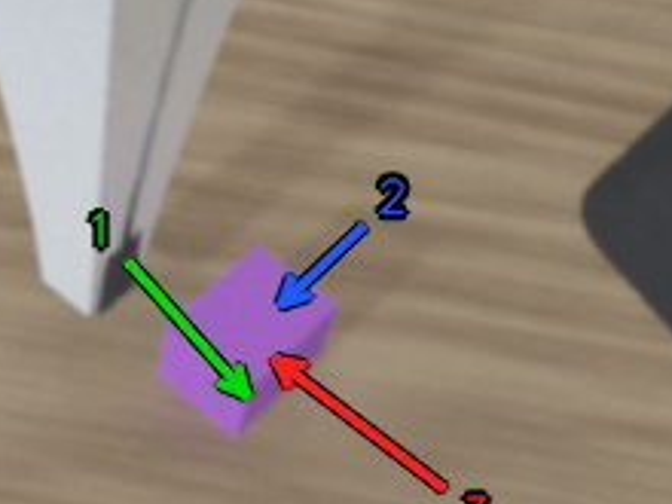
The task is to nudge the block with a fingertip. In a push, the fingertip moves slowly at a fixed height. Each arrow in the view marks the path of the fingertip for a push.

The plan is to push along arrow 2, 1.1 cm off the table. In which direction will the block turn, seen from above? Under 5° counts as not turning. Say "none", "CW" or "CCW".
none
